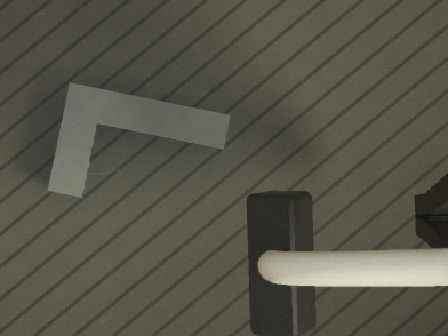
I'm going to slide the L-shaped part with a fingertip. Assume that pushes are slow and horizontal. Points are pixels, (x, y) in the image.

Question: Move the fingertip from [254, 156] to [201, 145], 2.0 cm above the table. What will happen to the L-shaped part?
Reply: It slides along with almost no turn.
